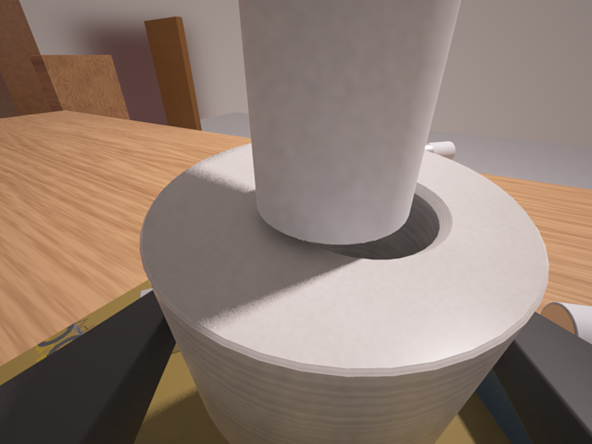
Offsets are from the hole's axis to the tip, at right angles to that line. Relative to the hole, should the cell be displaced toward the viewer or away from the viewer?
Away from the viewer

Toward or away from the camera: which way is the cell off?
Toward the camera

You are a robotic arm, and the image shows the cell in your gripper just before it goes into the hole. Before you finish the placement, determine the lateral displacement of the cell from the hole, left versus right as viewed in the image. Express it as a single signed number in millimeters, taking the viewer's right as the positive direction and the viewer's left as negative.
-5.6 mm

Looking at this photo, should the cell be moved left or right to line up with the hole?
It should be moved right.

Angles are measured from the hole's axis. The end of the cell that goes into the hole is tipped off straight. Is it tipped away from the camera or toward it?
toward

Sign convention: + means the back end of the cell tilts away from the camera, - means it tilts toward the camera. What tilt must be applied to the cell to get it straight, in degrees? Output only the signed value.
-3

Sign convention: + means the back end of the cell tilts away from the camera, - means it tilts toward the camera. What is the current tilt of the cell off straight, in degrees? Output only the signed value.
+3
